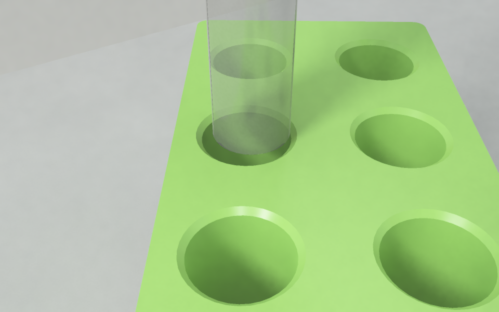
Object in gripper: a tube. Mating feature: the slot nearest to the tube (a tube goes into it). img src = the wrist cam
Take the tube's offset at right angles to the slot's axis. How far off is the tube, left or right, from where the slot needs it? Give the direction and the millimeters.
1 mm right
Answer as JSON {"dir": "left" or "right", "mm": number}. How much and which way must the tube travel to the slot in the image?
{"dir": "left", "mm": 1}
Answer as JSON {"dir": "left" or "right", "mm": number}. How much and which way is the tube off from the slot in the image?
{"dir": "right", "mm": 1}
